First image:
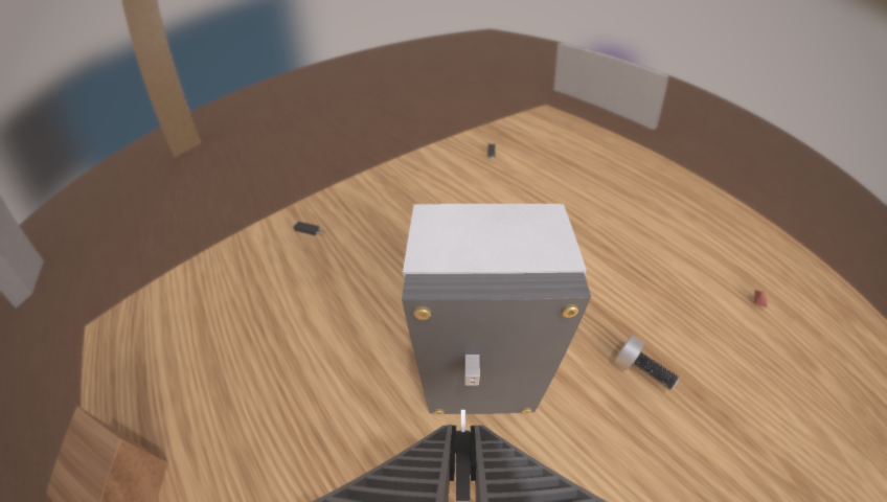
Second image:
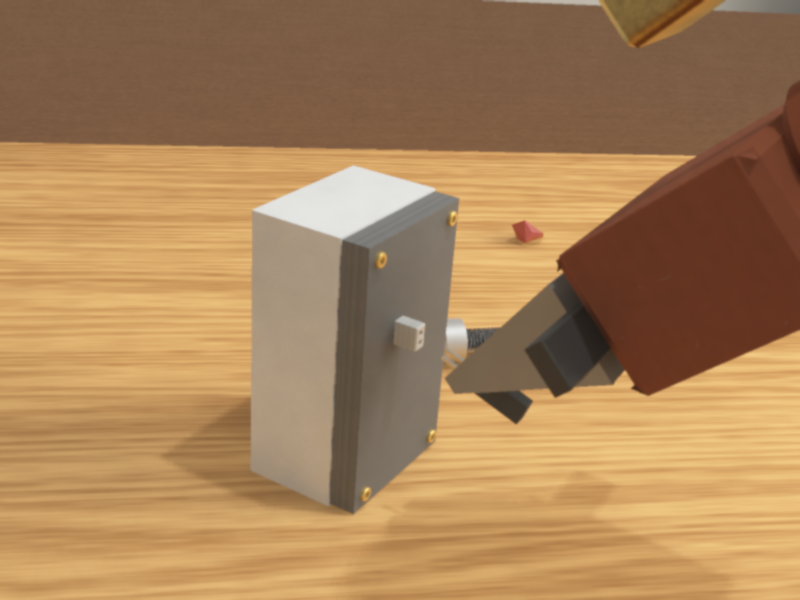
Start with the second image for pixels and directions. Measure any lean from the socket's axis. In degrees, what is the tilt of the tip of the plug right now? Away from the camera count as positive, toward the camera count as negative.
-12°
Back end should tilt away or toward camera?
toward
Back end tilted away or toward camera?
away
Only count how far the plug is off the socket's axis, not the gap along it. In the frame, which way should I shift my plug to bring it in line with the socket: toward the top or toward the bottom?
top
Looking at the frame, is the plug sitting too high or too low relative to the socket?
Too low
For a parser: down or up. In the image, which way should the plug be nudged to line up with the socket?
up
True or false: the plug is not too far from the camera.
True
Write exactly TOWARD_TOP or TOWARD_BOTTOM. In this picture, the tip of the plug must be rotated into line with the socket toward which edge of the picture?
TOWARD_BOTTOM
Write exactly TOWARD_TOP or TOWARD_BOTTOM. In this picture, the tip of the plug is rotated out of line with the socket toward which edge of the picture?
TOWARD_TOP
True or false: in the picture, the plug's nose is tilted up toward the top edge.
True
